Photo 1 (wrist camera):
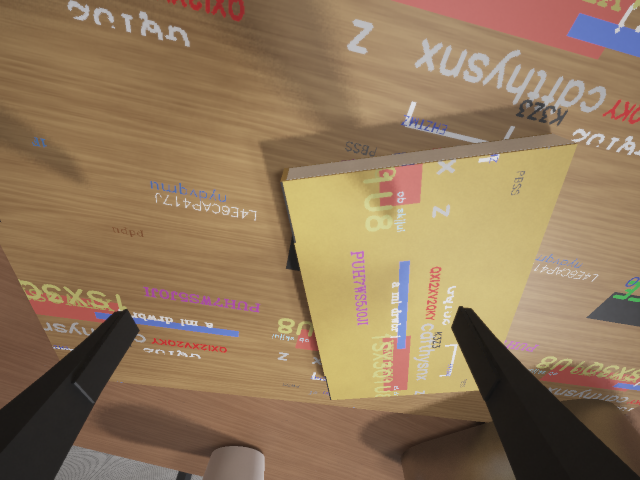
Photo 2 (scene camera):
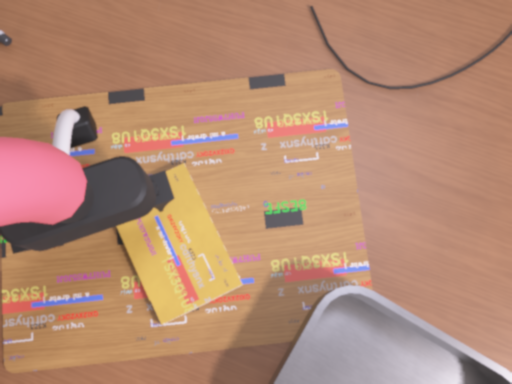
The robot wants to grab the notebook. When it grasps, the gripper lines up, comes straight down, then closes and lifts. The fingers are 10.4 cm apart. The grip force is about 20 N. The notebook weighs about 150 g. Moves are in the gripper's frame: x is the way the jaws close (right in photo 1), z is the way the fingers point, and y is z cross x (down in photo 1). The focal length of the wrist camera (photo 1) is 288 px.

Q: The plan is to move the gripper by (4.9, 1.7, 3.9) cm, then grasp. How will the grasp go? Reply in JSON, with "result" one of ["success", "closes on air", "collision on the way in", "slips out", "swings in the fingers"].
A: {"result": "success"}
